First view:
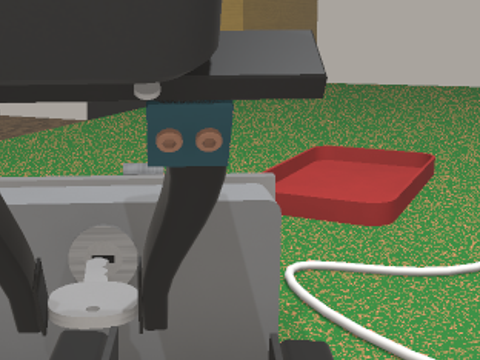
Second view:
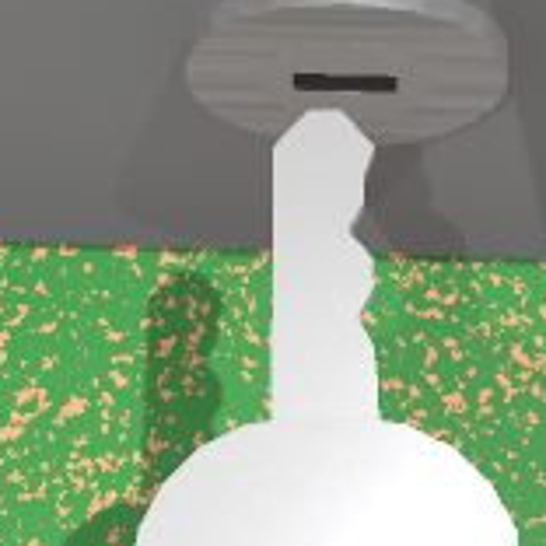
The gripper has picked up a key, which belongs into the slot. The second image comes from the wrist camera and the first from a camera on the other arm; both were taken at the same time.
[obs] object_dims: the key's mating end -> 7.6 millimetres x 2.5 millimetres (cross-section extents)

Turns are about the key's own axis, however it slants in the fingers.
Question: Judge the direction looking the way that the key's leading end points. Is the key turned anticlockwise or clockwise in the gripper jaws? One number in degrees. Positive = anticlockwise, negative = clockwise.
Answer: 0
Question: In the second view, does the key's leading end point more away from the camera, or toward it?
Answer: away
